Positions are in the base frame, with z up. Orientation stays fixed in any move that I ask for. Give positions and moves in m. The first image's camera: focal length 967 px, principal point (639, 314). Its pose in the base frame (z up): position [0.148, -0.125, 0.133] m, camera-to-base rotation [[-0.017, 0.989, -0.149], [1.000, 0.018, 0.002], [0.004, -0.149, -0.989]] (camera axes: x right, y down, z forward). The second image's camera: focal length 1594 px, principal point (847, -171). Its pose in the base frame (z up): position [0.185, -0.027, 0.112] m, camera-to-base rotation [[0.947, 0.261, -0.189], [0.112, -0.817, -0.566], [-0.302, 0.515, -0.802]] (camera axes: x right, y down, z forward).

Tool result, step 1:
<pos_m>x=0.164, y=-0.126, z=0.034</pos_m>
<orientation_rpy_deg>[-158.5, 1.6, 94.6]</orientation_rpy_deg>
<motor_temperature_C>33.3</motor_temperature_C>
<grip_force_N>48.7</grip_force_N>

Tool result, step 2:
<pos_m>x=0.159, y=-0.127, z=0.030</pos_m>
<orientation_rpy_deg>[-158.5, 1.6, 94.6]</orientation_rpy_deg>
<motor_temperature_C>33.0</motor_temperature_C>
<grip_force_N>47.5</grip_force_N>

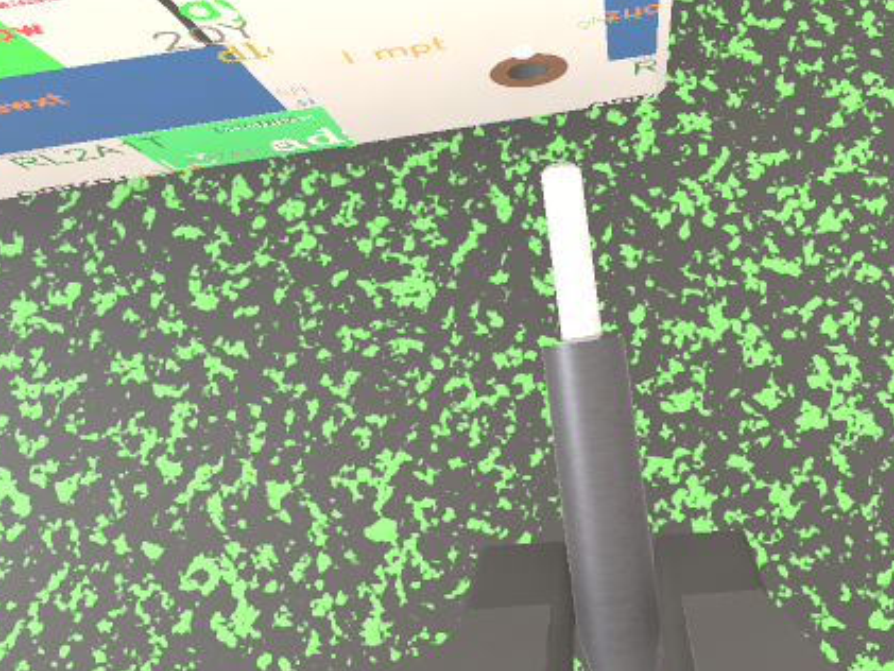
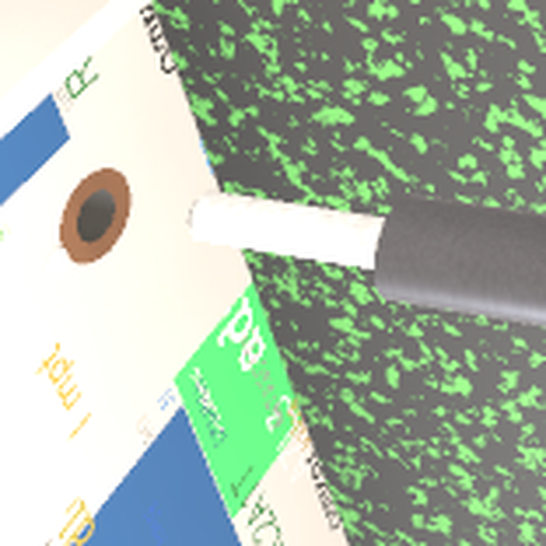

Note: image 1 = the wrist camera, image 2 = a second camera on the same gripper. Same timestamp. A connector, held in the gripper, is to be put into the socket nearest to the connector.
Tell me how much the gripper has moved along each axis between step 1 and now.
x=-0.005, y=-0.001, z=-0.004
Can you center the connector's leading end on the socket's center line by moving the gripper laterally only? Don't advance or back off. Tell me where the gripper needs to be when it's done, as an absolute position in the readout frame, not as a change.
x=0.159, y=-0.129, z=0.031
